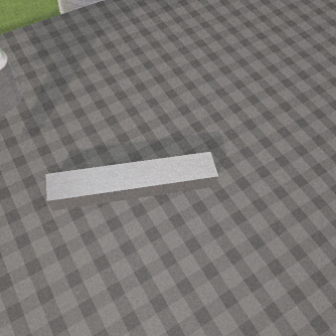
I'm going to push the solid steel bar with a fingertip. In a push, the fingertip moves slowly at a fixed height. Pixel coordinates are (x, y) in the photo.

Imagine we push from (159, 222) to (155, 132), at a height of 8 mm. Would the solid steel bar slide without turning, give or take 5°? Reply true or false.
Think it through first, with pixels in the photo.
In the photo, it goes mostly up.
The center of mass is at (132, 180).
The push's line passes right of the center of mass.
Pushing up, right of the center of mass, turns it counterclockwise.
Answer: false
